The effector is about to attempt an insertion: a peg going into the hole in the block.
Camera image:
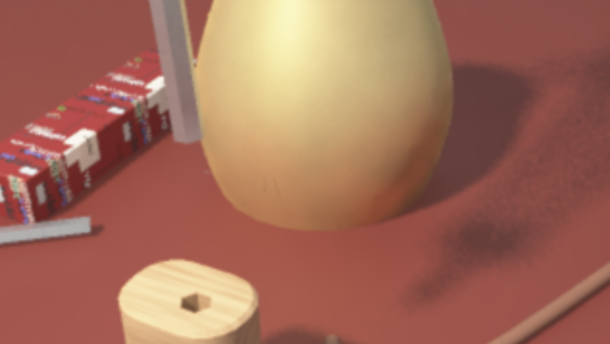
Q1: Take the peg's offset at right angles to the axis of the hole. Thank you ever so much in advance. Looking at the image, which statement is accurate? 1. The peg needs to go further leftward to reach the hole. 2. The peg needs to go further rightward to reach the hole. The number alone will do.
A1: 1

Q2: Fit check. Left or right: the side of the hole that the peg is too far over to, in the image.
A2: Right

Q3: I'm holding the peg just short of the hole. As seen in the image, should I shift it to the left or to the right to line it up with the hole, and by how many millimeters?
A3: To the left, 2.7 mm

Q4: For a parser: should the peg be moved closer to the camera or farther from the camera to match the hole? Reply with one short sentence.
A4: It should be moved closer to the camera.

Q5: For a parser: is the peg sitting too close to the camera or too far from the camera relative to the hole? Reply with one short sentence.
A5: It is too far from the camera.

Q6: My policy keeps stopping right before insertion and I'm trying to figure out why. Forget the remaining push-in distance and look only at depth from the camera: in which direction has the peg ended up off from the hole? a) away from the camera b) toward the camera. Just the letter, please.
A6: a

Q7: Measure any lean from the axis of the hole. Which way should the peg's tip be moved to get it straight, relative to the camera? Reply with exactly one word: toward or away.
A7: away

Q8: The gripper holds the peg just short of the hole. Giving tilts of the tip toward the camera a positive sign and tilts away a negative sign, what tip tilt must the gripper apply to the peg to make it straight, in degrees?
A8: -5°

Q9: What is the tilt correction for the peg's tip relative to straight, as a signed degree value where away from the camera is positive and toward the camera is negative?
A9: +5°

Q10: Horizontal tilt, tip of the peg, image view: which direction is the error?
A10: Right
